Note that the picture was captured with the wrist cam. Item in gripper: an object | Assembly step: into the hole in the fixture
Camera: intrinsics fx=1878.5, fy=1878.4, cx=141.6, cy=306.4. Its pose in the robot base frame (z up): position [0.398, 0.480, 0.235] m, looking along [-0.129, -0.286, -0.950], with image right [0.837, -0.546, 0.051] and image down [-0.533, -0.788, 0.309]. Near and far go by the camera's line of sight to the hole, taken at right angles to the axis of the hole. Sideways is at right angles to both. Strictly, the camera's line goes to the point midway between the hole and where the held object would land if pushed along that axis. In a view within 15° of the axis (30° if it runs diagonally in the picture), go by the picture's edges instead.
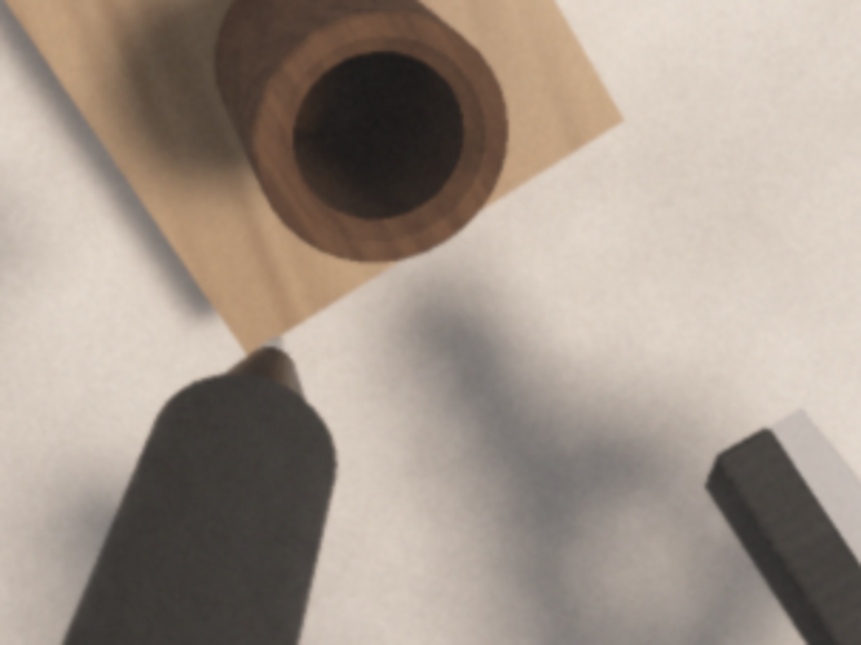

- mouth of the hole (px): [381, 140]
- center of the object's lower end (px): [278, 343]
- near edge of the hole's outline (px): [343, 65]
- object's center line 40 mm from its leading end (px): [202, 582]
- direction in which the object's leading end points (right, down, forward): [0.20, -0.42, 0.88]
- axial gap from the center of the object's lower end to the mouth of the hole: 10.7 mm
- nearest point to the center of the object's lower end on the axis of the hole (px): [402, 167]
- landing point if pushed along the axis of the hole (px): [265, 307]
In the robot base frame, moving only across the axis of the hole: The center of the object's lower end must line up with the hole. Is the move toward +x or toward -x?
+x
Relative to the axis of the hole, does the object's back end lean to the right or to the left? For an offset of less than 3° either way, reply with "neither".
left
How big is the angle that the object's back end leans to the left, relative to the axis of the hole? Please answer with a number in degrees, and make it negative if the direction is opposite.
+16.5
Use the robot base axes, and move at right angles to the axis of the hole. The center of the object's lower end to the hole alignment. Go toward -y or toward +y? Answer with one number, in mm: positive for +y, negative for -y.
+8.0
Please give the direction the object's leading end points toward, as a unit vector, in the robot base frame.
[0.28, -0.03, -0.96]
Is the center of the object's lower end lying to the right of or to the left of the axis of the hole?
left
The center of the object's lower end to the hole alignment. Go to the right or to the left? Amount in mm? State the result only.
right, 17.4 mm
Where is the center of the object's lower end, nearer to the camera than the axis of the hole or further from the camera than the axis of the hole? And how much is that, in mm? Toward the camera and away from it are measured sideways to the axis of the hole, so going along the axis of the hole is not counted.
further, 9.5 mm
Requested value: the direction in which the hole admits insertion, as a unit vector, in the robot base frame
[0.00, 0.00, -1.00]
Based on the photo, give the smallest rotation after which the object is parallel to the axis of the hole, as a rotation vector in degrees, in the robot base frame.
[2, 16, 0]
